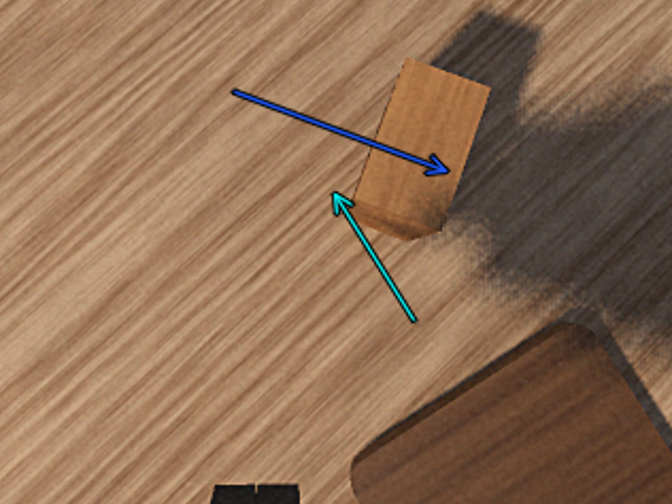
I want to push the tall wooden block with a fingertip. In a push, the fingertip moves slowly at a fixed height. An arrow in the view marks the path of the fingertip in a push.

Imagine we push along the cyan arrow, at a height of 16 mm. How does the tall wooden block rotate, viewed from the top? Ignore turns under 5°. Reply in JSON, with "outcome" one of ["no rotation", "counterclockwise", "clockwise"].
{"outcome": "clockwise"}
